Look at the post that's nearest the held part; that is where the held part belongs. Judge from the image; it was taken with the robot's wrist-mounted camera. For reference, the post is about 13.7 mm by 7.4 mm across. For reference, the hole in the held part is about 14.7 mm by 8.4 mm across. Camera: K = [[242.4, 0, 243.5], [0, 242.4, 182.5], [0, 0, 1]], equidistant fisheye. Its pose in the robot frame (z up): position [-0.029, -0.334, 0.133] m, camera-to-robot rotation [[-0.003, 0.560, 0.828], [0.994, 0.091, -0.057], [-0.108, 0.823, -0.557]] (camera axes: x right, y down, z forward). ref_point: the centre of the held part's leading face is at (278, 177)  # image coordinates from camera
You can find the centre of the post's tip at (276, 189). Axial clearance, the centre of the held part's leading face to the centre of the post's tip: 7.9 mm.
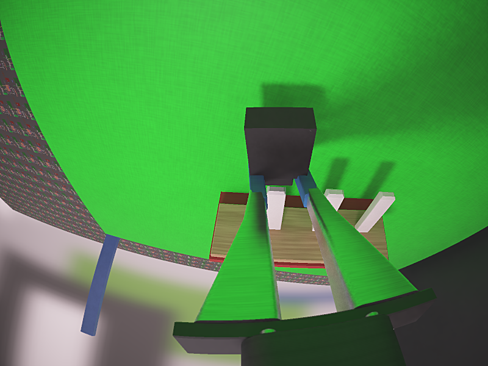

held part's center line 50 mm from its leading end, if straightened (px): (281, 122)
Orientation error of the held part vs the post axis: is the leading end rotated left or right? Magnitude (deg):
right, 1.0 degrees
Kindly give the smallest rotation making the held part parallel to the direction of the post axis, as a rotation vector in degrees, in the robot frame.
[0, -2, -1]
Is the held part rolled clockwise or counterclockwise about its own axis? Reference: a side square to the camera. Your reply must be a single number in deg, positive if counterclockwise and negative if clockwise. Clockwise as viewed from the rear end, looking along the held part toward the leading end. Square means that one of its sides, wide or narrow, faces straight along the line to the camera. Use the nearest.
+2.4
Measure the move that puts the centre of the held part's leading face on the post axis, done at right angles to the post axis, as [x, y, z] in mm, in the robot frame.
[0.0, -0.6, 4.4]
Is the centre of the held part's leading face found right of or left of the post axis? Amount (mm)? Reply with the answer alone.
right, 0.4 mm
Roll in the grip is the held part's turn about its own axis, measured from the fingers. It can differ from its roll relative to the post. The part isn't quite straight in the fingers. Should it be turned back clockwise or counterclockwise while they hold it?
It should be turned back counterclockwise, 6.6 degrees.
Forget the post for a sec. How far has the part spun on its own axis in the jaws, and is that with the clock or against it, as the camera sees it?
6.6 degrees with the clock
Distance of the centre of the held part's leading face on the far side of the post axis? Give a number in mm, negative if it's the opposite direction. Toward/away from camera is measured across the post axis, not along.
+4.5
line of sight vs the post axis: 33.1 degrees
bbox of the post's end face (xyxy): [268, 185, 284, 192]
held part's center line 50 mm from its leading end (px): (279, 124)
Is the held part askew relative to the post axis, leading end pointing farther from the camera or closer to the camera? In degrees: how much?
farther, 2.0 degrees
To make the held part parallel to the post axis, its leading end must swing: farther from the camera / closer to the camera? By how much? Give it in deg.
closer, 2.0 degrees
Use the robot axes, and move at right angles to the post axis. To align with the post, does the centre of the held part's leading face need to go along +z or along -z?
+z
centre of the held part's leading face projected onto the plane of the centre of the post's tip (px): (277, 183)
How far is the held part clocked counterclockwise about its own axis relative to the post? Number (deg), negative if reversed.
+1.9
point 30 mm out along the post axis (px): (278, 161)
